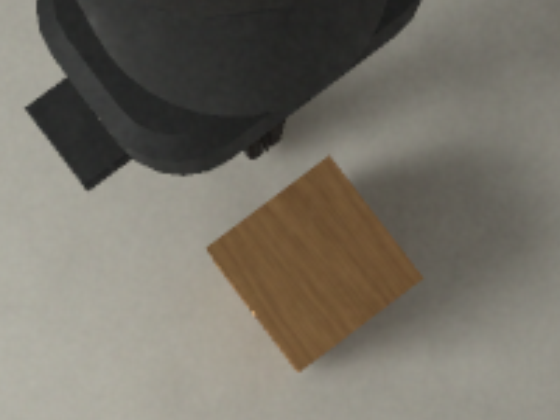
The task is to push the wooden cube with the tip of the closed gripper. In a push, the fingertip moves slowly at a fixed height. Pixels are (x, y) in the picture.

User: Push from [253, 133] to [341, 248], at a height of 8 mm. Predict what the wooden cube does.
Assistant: It slides, and turns clockwise by about 20° (seen from above).
